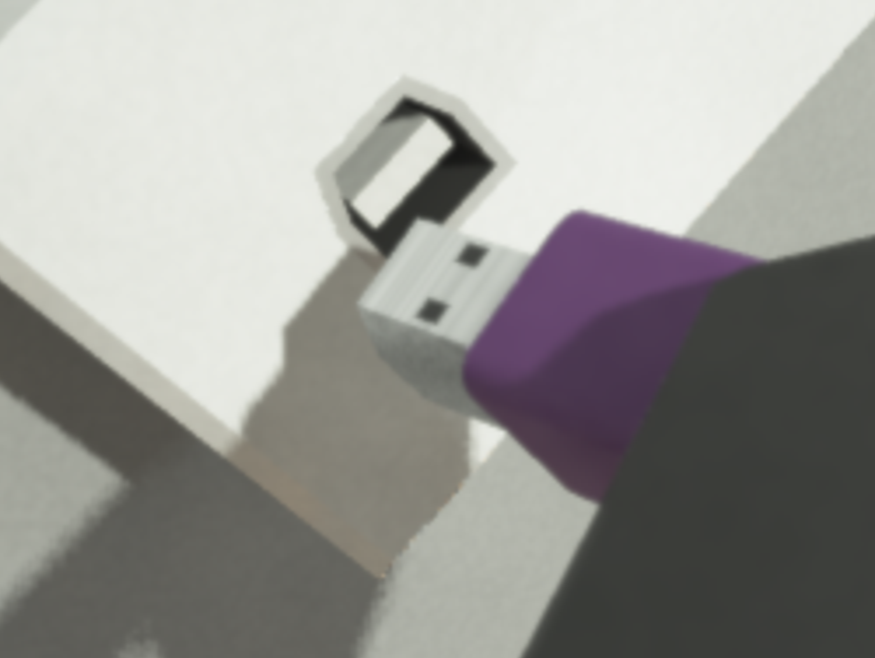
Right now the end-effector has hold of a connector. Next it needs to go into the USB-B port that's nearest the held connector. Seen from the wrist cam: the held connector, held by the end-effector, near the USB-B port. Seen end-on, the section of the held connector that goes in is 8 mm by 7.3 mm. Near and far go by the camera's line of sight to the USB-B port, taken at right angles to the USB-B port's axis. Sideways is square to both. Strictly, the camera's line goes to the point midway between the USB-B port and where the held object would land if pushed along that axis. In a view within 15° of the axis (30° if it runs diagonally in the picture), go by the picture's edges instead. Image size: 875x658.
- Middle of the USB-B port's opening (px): (409, 177)
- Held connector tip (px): (425, 300)
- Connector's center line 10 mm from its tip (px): (547, 343)
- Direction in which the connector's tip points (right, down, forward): [-0.70, -0.26, 0.66]
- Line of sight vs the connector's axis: 39°
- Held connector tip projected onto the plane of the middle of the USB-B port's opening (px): (367, 259)
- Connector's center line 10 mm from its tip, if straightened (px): (524, 371)
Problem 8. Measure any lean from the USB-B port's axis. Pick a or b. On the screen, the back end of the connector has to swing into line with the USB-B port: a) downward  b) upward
a
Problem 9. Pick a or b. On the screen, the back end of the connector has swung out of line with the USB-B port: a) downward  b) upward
b
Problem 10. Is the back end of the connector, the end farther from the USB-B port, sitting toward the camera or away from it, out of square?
Away from it
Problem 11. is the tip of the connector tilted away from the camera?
no
